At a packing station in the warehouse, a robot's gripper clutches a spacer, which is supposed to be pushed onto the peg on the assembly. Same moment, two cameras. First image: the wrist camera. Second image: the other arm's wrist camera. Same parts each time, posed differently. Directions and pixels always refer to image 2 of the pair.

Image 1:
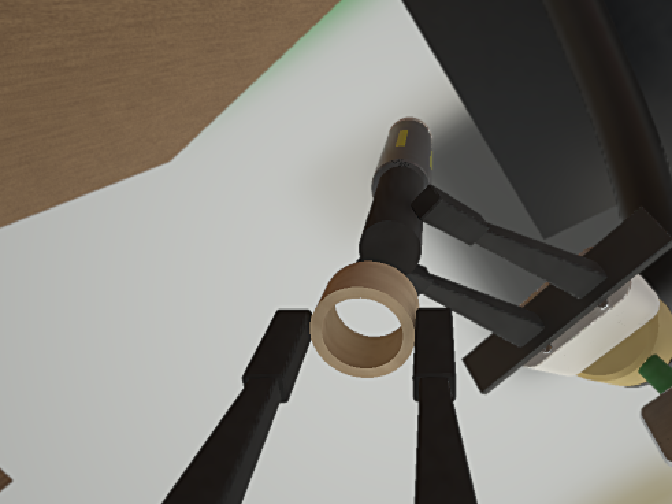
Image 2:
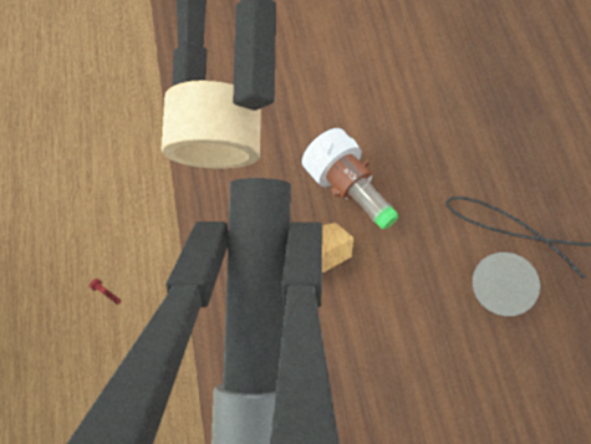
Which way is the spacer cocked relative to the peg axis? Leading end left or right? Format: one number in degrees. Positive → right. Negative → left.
0.1

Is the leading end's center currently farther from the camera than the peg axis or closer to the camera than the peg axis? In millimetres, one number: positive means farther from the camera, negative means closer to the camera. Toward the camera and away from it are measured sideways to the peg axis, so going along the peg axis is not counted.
-2.8

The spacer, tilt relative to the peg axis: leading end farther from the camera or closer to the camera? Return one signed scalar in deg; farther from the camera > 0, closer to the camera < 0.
-2.9

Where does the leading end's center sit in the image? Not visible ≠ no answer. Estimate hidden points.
(211, 155)

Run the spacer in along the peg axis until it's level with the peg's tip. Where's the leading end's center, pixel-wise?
(210, 180)

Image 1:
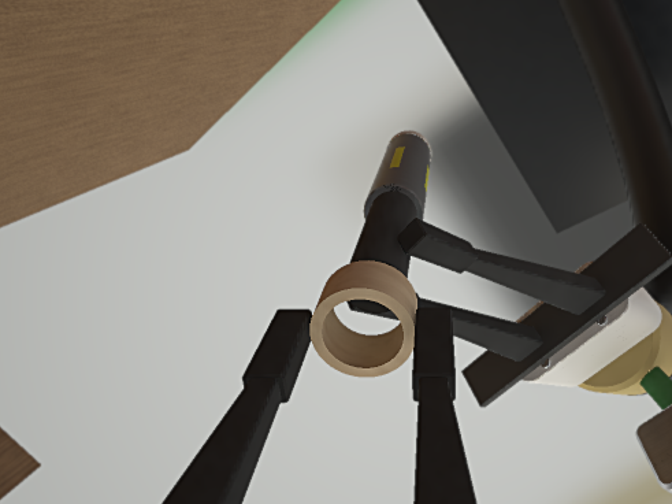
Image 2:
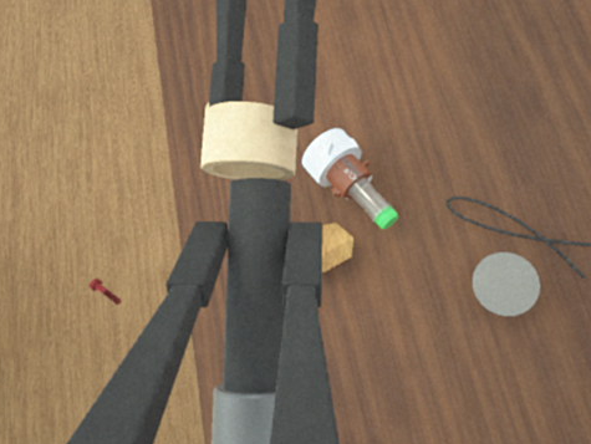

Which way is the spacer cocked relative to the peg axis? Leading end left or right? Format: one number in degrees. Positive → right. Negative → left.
-2.2

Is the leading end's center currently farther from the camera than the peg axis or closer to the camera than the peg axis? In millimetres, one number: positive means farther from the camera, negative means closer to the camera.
-1.0

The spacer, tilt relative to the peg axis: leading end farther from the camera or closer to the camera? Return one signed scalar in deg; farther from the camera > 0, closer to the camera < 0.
0.5

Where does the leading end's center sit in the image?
(248, 172)

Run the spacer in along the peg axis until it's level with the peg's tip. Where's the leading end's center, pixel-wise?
(248, 183)

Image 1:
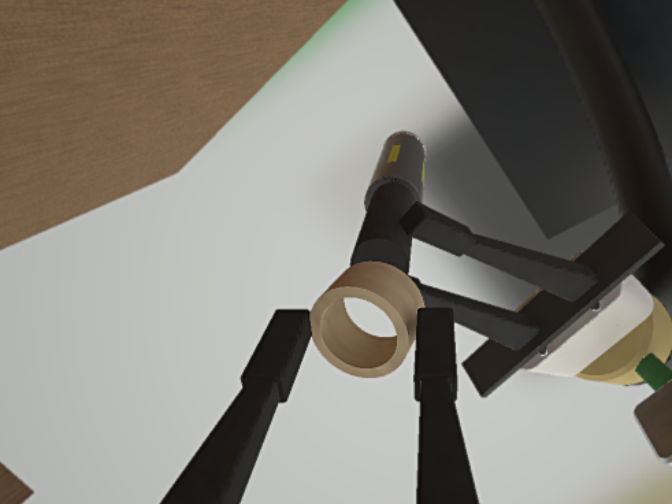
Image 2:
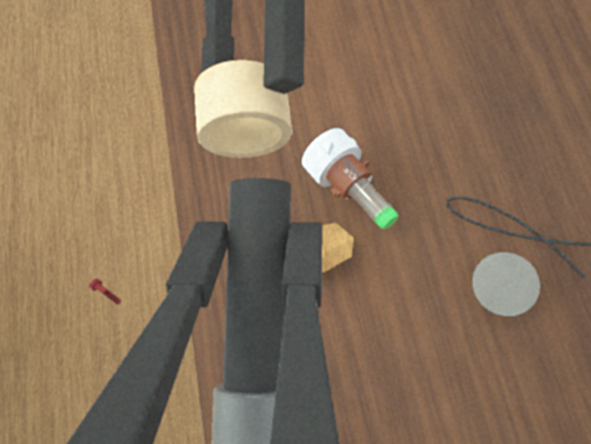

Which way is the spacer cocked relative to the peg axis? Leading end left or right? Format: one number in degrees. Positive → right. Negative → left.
6.3

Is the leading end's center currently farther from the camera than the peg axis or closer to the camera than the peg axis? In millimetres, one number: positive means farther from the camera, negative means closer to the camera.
-3.6

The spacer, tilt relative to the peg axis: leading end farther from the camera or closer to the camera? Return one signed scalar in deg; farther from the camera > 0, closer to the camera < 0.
-12.3

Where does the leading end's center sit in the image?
(245, 136)

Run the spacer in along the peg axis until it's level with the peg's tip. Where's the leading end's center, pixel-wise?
(244, 181)
